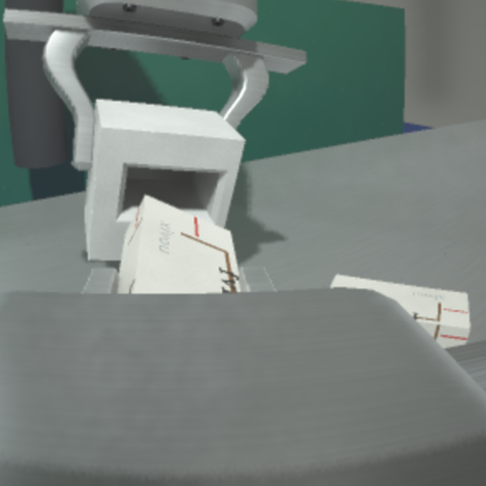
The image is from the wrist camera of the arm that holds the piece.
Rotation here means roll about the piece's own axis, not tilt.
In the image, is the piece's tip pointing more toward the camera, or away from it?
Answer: away
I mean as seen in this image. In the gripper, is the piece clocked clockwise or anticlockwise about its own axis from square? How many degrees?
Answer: 27° clockwise
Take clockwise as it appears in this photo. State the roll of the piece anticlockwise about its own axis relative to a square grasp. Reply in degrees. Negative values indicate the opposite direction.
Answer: -27
